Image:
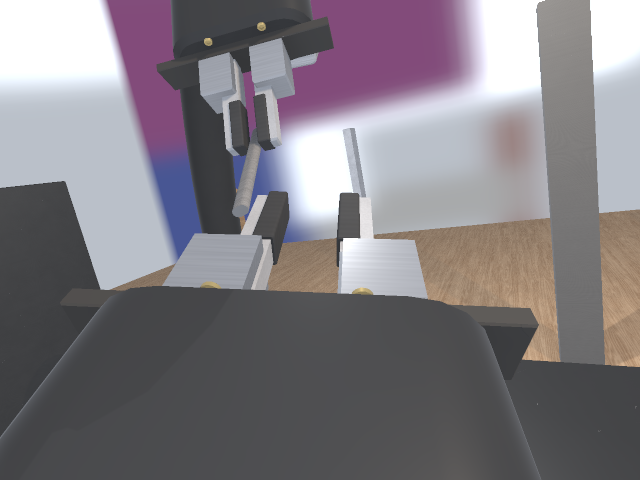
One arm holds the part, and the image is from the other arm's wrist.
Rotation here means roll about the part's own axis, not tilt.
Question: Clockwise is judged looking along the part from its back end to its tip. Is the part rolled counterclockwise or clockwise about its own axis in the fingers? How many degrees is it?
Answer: Clockwise, 19°
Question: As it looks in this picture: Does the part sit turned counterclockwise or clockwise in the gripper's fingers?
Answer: Counterclockwise
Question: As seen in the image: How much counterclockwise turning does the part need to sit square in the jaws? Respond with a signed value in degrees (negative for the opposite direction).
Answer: -19
